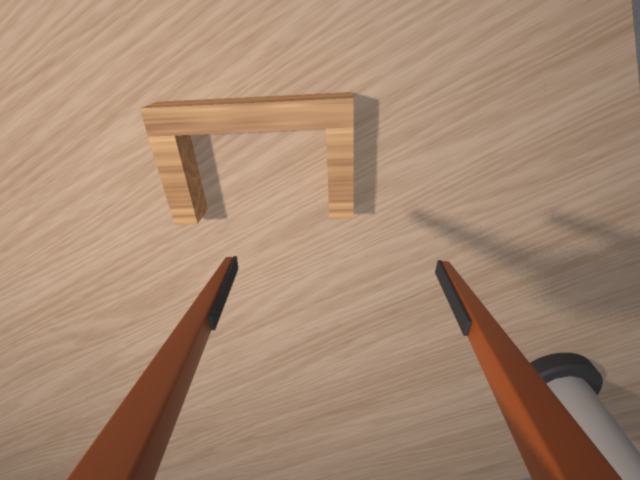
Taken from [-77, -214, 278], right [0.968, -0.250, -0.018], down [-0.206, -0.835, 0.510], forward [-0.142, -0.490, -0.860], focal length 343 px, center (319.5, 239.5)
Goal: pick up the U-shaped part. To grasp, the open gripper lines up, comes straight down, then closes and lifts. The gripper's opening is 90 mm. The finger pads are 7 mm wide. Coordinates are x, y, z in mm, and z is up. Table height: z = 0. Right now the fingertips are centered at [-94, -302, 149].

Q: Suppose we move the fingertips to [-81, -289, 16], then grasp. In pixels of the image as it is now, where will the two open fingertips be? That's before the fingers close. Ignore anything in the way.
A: [285, 147] and [403, 149]

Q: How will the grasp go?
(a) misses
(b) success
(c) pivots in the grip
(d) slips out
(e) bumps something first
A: b

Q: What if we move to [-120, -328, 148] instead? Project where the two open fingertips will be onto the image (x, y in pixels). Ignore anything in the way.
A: [210, 313] and [388, 317]

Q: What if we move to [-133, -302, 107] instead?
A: [191, 234] and [347, 237]
